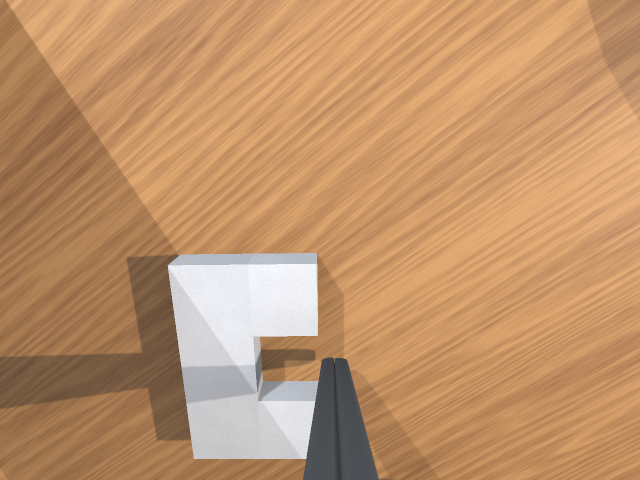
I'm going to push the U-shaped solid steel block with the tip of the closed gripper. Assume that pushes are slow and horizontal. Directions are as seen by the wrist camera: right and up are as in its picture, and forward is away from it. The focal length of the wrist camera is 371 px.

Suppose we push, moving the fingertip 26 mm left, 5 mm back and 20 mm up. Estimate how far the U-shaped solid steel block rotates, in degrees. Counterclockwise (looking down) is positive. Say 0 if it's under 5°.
18

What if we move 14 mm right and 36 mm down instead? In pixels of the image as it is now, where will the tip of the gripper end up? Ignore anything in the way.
(372, 463)
